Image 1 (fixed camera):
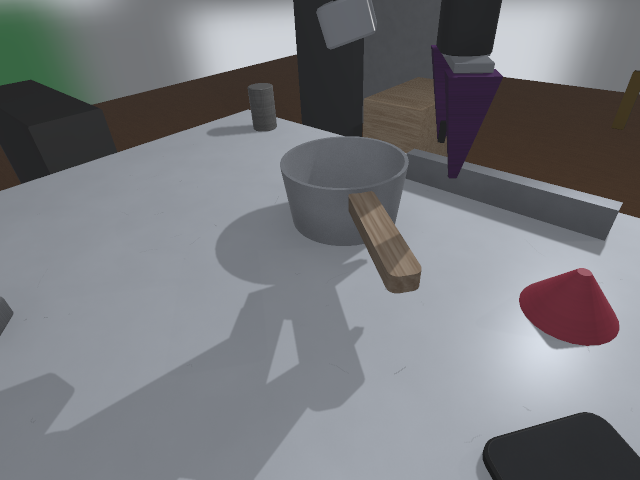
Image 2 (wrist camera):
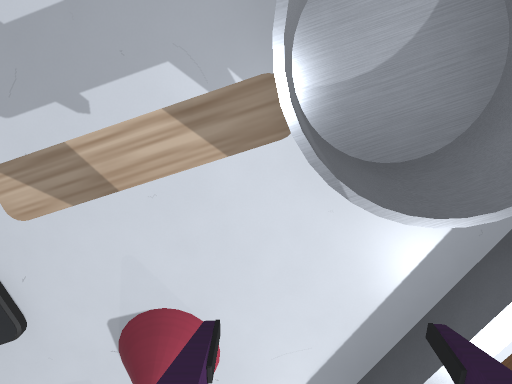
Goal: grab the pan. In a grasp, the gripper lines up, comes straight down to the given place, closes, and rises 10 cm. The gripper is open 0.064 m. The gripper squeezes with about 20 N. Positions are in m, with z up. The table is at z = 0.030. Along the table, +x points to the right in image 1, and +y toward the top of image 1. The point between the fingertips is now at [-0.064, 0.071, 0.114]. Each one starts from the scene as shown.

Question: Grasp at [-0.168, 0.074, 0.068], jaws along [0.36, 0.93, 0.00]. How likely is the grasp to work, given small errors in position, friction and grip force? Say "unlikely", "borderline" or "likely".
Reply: likely

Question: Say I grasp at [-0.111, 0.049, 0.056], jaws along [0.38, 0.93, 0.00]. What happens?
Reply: A finger hits the pan on the way in.

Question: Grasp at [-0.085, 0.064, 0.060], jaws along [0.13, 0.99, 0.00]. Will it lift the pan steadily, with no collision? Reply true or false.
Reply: false

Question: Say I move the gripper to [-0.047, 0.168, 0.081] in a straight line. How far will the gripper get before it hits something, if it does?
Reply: All the way
